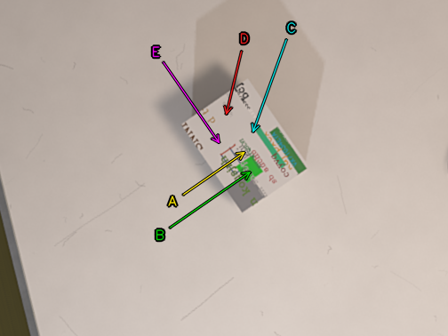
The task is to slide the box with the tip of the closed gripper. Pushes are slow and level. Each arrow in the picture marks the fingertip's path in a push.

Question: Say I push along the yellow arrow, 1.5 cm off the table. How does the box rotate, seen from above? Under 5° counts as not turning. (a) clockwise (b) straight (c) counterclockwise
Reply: b
